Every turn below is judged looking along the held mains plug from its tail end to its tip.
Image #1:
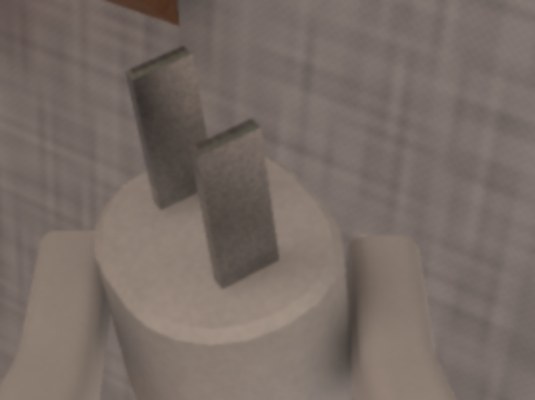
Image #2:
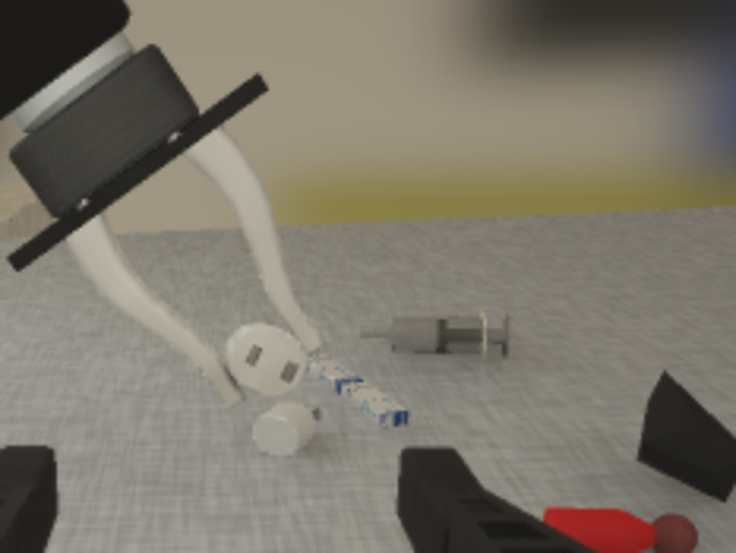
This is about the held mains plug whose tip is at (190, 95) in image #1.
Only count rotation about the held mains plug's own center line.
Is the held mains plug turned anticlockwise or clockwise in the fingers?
Clockwise
